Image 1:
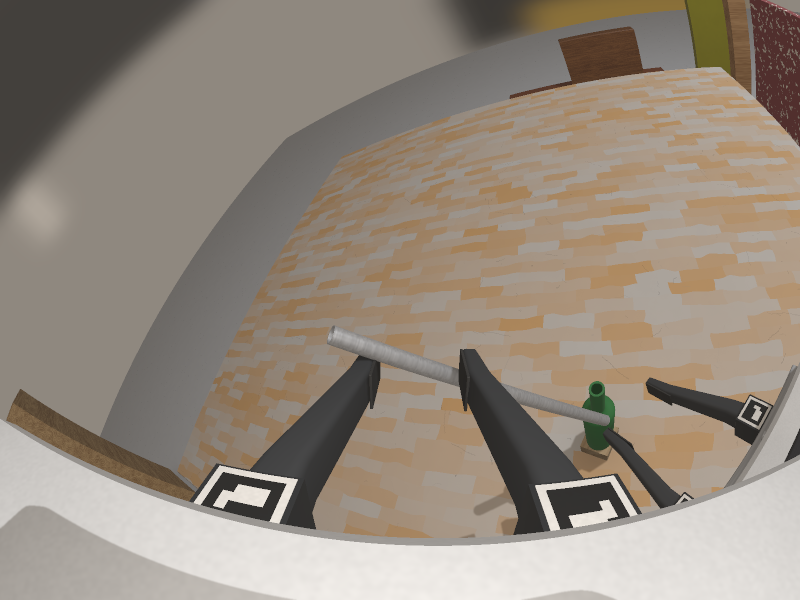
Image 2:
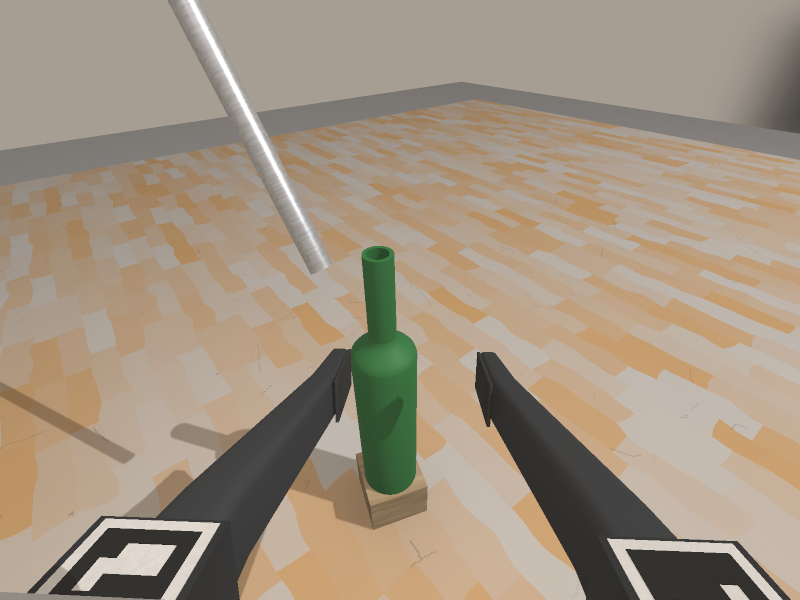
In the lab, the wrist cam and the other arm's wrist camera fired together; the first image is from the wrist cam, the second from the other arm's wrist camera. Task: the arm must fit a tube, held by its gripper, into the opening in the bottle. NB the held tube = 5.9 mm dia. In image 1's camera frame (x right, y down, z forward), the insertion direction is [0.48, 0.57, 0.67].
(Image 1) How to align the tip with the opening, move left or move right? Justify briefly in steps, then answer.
Tip at [605, 420], opening at [596, 388]
Gap along the axis ≈ 5.8 mm
Pushed straight in, it lands at [605, 423]
Its miss has a component of 7.1 px right
Scale that way ≈ 1.73 px/mm
Offset = 7.1 / 1.73 = 4.1 mm
Answer: Left

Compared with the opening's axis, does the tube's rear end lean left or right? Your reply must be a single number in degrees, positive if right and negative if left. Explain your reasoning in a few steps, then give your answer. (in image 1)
Tip at [605, 420]
50 mm back along its center line: [549, 405]
If it were straight, that would be at [604, 385]
The difference has a component of 56.9 px left
At about 2.31 px/mm, that's 56.9 / 2.31 = 24.6 mm
Its rear end leans asin(24.6 / 50) = 29° that way, so its tip points right
Answer: -29

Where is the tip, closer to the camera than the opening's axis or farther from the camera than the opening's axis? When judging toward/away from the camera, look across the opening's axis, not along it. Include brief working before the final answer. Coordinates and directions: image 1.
Image 1: tip at [605, 420], opening at [596, 388]
Image 2: tip at [321, 268], opening at [377, 253]
Let g be the gap along the axis, d the offset away from image 1's camera, and s the offset to the right in image 1
s ≈ 4.1 mm
In image 1 it looks -17.5 mm out along the axis: 0.37 g + 0.93 d - 0.02 s = -17.5
In image 2 it looks -3.0 mm out along the axis: 0.87 g + 0.31 d - 0.39 s = -3.0
Solving: g = 5.9 mm, d = -21.1 mm
Answer: Closer
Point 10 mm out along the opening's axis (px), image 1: [596, 382]
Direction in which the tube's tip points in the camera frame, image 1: [0.85, 0.35, 0.39]
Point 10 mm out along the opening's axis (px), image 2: [375, 221]
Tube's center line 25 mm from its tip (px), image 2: [271, 171]
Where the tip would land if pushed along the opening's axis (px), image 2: [324, 288]

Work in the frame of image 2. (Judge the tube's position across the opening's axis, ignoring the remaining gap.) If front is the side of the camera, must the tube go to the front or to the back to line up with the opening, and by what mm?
To the back, 15.2 mm.

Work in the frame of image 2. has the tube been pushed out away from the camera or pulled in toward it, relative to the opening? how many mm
pulled in toward the camera, 15.2 mm
